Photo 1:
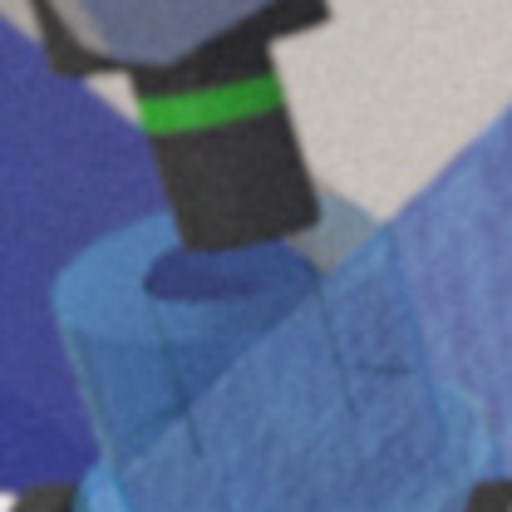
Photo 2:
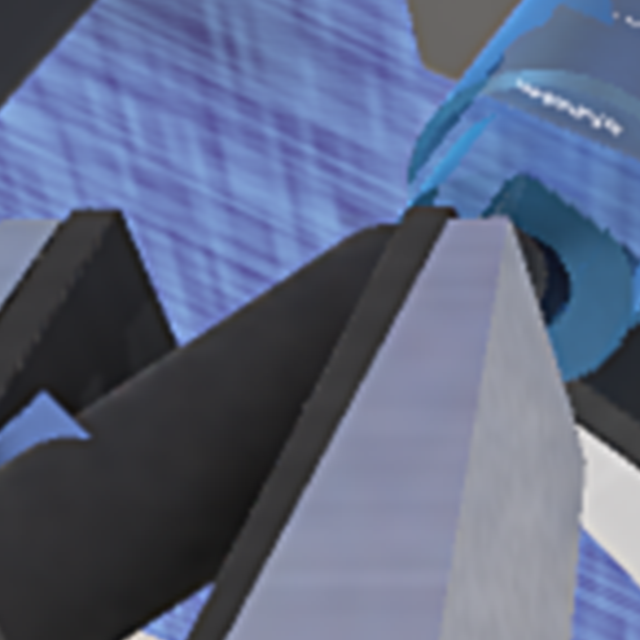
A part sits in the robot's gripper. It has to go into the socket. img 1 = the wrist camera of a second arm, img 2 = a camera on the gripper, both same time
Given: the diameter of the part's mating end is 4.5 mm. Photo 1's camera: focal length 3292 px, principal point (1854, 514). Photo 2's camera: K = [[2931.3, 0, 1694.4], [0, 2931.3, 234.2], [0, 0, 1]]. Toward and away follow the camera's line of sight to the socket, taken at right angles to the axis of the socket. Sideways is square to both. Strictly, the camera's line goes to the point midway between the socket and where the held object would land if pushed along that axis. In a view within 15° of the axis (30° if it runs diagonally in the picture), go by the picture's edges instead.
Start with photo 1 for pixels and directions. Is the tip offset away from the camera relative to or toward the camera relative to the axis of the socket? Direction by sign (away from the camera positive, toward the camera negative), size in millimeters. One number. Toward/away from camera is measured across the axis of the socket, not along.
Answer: 0
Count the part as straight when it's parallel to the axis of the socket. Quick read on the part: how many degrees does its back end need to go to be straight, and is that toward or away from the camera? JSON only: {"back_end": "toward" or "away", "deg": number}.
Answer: {"back_end": "toward", "deg": 15}
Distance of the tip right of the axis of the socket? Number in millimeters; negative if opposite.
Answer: +1
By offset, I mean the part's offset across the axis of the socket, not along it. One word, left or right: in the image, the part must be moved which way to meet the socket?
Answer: left
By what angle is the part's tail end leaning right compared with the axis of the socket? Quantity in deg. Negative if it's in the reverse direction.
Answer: -1
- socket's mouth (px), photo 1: (225, 264)
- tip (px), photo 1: (254, 234)
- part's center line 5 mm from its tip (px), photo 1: (208, 89)
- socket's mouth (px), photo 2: (509, 282)
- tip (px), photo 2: (500, 264)
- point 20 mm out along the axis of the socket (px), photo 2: (356, 520)
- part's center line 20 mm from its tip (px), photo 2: (207, 458)
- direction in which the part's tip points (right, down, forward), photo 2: [0.17, -0.35, 0.92]
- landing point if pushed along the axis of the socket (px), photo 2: (505, 258)
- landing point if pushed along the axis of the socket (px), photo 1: (259, 251)
